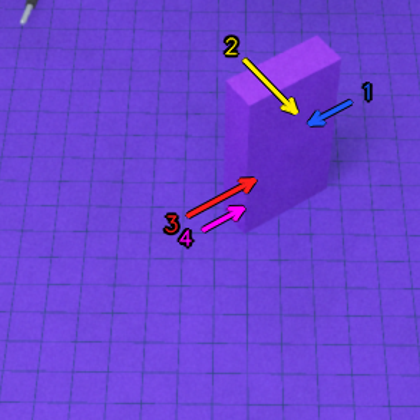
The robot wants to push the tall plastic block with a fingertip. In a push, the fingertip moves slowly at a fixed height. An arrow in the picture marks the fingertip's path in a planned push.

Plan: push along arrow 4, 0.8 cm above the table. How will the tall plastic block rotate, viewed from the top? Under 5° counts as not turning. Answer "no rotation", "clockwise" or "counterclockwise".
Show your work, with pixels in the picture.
The push goes from (203, 229) to (242, 208).
In the picture, it goes mostly right.
The center of mass is at (279, 138). Projected to the push's height, it's at (276, 190).
The push's line passes through the center of mass.
Pushing right, through the center of mass, slides it with almost no turn.
Answer: no rotation
